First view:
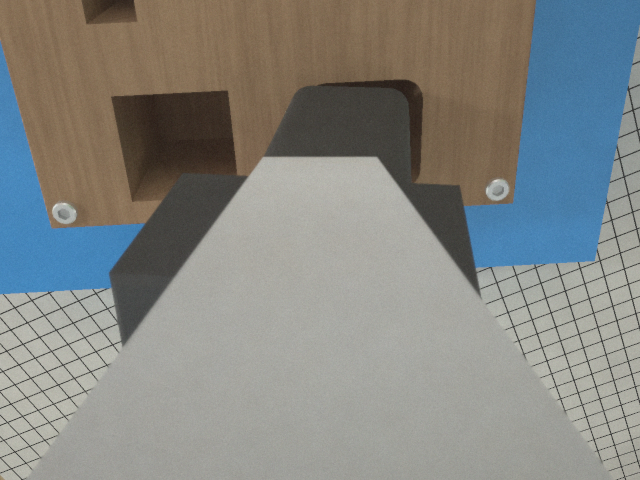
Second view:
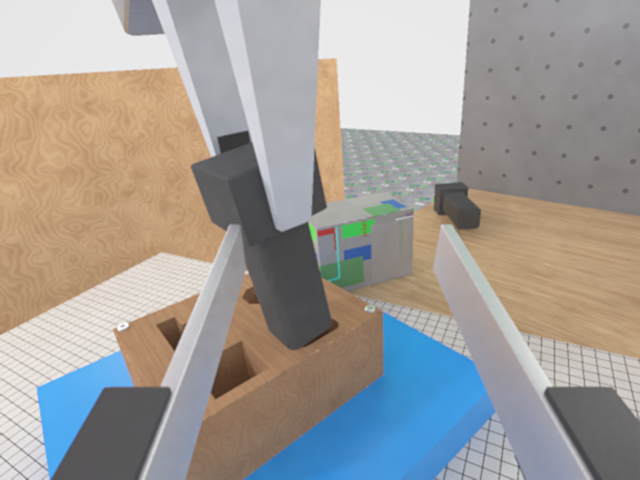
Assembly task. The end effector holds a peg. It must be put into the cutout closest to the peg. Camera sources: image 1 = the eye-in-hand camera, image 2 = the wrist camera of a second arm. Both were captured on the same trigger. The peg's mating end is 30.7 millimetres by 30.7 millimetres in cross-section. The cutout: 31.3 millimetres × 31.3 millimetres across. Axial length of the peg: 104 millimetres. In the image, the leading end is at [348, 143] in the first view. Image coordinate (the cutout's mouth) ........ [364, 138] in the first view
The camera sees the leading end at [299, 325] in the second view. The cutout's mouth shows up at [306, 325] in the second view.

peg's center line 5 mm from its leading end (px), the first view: [347, 150]
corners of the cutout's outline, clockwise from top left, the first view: [303, 84], [423, 78], [419, 188], [309, 194]
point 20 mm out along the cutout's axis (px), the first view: [372, 167]
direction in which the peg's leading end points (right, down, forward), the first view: [0.11, -0.48, 0.87]
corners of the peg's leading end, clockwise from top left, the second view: [265, 327], [305, 301], [336, 323], [292, 353]
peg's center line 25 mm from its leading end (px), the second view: [290, 291]
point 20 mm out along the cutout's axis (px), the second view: [302, 296]
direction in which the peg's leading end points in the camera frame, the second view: [0.20, 0.86, 0.48]
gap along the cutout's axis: 2.4 mm
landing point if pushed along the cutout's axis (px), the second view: [300, 328]
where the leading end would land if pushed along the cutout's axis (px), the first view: [348, 140]
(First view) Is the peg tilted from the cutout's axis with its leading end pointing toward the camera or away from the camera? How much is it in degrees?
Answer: 2.3° away
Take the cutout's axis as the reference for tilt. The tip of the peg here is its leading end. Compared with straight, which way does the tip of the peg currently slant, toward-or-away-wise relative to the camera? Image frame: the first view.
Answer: Away from the camera
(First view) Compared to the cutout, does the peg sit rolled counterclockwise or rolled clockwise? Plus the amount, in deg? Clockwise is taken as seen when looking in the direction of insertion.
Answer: 2.3° clockwise
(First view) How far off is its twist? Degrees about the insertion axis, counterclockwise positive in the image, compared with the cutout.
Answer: -2.3
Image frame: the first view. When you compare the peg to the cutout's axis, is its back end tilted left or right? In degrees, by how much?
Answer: 8.1° left
